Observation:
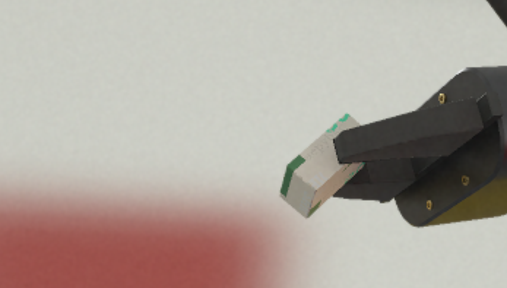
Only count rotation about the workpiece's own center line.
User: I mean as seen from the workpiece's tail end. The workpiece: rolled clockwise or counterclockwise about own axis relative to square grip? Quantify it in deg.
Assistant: clockwise, 15°

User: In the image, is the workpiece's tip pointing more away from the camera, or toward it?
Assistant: toward

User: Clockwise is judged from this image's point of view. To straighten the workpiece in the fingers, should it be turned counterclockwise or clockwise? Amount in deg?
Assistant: clockwise, 15°

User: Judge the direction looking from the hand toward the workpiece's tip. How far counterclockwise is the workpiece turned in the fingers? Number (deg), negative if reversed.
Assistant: -15

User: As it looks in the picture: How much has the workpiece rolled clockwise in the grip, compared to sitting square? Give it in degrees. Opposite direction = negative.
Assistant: -15
